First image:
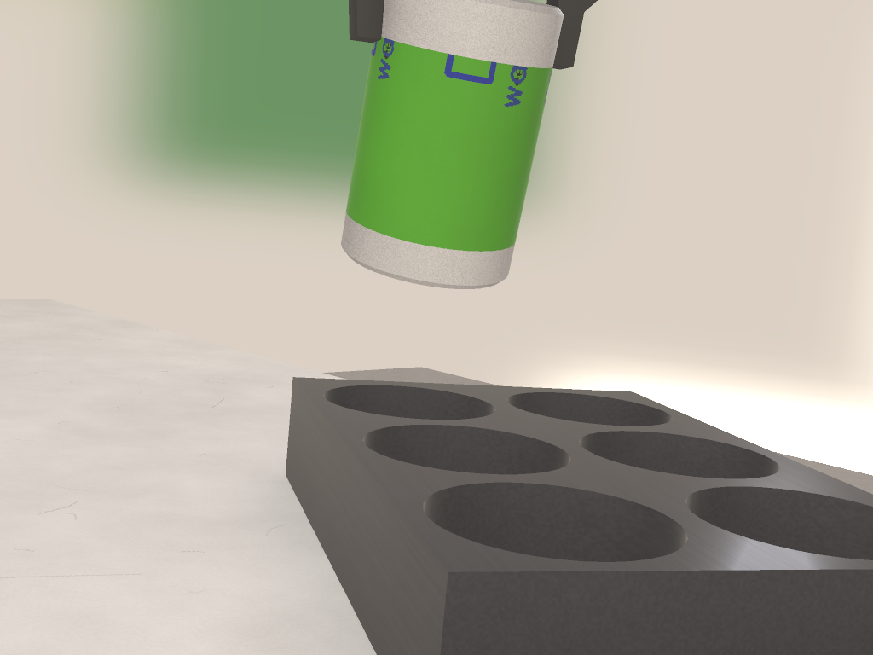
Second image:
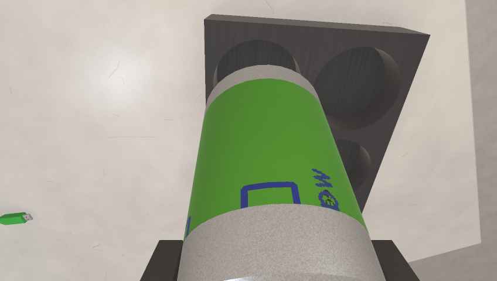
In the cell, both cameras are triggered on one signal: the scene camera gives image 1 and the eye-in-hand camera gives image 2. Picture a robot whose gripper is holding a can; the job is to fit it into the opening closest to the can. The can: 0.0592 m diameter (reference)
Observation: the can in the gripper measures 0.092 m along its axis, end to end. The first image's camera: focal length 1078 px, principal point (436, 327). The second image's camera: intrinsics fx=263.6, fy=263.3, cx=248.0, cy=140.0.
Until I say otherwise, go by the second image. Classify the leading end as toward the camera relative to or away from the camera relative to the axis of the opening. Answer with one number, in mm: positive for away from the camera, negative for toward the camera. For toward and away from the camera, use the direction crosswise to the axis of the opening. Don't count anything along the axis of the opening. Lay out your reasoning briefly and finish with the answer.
The second image: leading end at (262, 114), opening at (257, 86)
The first image: leading end at (424, 262), opening at (409, 401)
Let g be the gap along the axis, d the offset away from the second image's camera, and s the offset to the right in the second image
s ≈ 1.3 mm
In the second image it looks 14.9 mm out along the axis: 0.32 g + 0.95 d - 0.01 s = 14.9
In the first image it looks 48.6 mm out along the axis: 0.98 g - 0.16 d + 0.08 s = 48.6
Solving: g = 49.3 mm, d = -0.9 mm
=> -0.9

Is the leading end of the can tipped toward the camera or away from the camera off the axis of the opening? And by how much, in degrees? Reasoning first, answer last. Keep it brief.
Leading end at (262, 114)
50 mm back along its center line: (269, 193)
If it were straight, that would be at (268, 171)
The difference has a component of 24.4 px away from the camera
At about 2.07 px/mm, that's 24.4 / 2.07 = 11.8 mm
Its back end leans asin(11.8 / 50) = 14° that way, so its leading end points toward the camera
=> Toward, 14°

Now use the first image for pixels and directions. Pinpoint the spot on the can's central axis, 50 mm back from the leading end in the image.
(450, 120)

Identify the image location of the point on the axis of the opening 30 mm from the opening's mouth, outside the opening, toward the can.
(417, 317)

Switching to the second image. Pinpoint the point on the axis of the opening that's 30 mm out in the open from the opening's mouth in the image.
(258, 102)

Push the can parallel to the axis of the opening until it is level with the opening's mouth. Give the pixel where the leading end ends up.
(259, 84)

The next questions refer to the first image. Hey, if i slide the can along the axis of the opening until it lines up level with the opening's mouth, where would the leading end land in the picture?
(412, 400)

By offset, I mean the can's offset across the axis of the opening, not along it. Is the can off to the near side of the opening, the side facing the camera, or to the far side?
far
